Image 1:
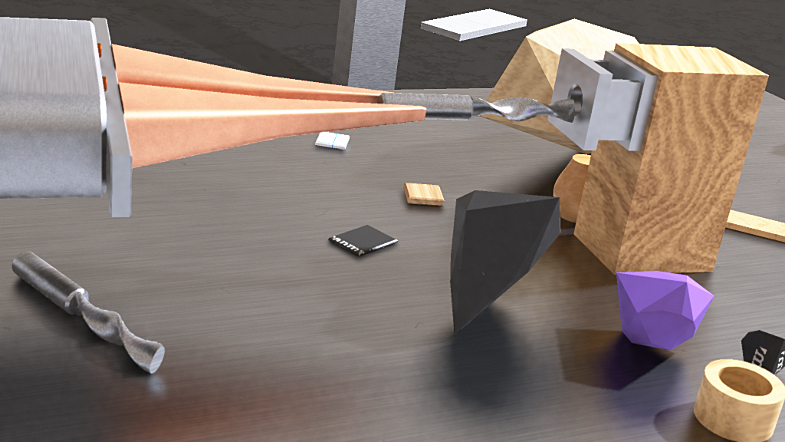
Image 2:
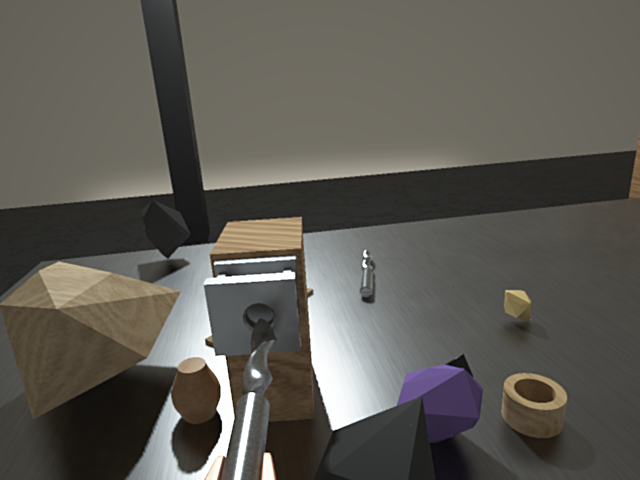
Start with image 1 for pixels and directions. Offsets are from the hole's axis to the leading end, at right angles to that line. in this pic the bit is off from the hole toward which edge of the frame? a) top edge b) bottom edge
b

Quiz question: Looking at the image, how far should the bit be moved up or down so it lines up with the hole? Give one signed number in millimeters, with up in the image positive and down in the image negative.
+4.2 mm

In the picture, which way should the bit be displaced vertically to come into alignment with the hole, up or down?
Up

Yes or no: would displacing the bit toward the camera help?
No

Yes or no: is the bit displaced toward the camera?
Yes

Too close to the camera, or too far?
Too close.
